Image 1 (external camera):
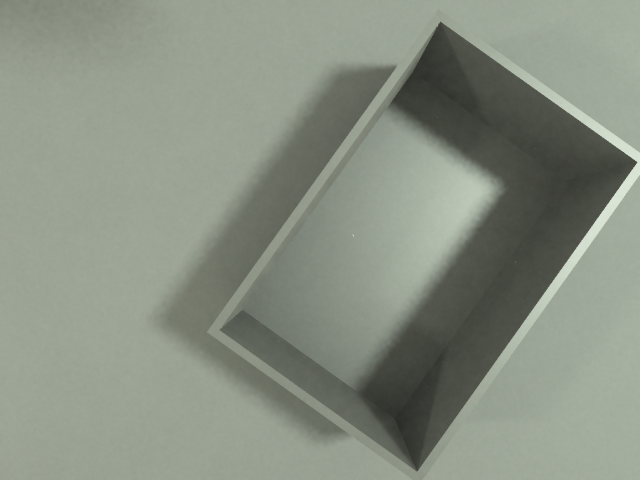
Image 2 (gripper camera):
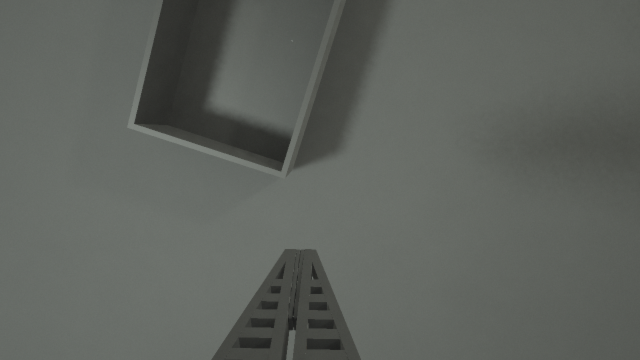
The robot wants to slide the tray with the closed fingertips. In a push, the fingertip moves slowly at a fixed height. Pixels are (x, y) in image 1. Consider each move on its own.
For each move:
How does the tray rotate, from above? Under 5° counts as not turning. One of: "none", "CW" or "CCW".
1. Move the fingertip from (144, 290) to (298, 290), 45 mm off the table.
CCW
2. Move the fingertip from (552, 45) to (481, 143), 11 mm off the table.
none
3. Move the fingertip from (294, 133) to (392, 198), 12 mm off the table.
CW
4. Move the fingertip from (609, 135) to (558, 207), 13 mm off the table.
CW
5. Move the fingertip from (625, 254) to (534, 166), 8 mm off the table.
CCW
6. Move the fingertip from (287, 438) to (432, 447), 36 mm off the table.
CCW
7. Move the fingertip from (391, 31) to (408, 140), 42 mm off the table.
CW
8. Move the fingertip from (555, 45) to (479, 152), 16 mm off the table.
none
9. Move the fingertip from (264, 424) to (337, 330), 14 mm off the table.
none
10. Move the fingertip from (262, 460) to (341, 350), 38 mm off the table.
none
